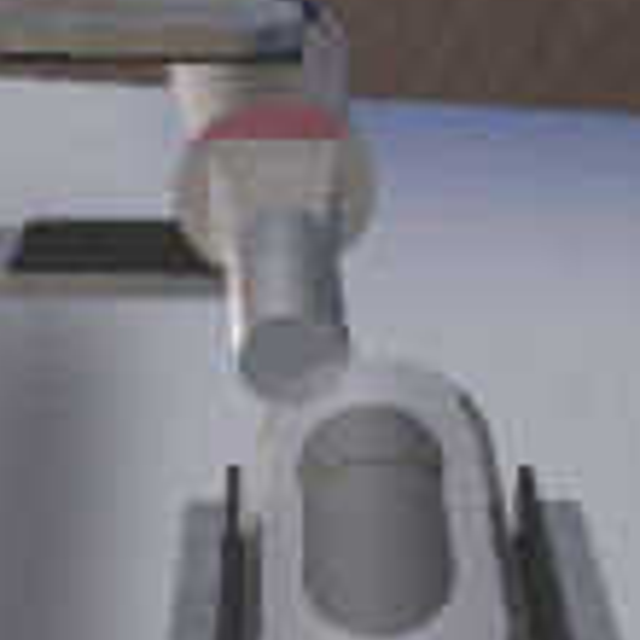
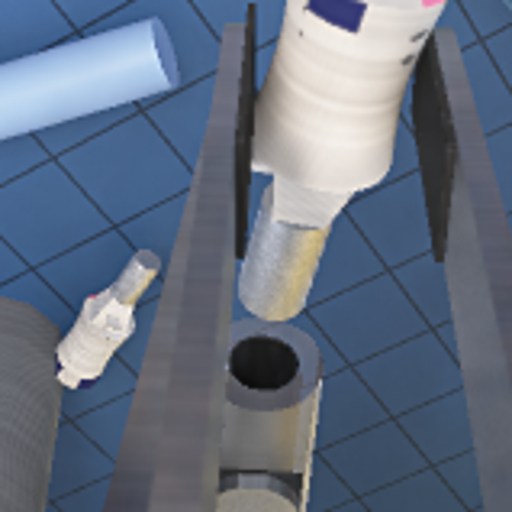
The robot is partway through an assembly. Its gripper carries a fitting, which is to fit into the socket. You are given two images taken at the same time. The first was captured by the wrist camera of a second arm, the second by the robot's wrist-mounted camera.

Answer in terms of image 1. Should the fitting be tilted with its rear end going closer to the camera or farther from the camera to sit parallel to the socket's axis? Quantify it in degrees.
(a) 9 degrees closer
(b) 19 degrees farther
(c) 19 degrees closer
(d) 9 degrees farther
d

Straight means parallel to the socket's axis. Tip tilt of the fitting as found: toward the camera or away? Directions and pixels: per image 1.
As found, the tip is tilted 9° away from the camera.

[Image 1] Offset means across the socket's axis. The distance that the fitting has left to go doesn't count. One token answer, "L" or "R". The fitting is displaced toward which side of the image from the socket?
L

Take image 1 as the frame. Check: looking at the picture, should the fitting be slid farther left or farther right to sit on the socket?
Farther right

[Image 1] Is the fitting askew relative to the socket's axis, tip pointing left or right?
Right

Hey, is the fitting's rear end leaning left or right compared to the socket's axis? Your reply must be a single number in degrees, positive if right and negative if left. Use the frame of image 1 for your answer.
-3
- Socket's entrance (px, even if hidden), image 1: (371, 469)
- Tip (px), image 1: (292, 359)
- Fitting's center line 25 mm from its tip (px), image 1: (280, 244)
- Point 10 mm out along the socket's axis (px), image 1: (367, 423)
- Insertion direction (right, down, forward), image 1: [0.00, 0.46, -0.89]
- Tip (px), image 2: (271, 294)
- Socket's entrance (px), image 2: (263, 362)
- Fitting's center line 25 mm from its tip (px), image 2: (301, 195)
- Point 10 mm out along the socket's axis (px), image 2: (266, 326)
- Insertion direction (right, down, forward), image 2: [-0.08, 0.87, 0.49]
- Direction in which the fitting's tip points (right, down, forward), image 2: [-0.22, 0.82, 0.53]
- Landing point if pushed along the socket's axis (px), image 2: (262, 392)
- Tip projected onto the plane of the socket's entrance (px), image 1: (293, 469)

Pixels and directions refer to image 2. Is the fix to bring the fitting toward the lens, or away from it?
Away from the lens, 8 mm.

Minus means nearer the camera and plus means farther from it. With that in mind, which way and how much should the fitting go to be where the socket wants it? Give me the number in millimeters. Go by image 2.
+8 mm
